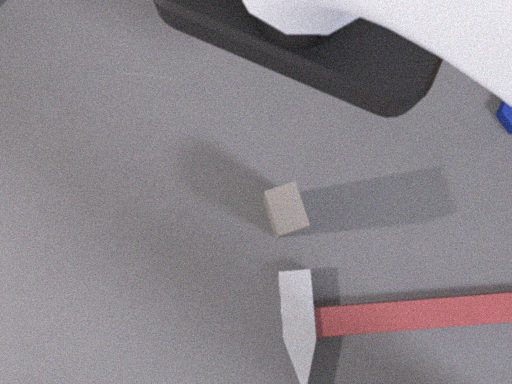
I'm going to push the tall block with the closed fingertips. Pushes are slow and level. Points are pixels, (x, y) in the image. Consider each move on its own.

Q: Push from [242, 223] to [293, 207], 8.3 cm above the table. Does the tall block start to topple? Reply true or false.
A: true

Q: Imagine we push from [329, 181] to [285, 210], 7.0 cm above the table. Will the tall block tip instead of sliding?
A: Yes
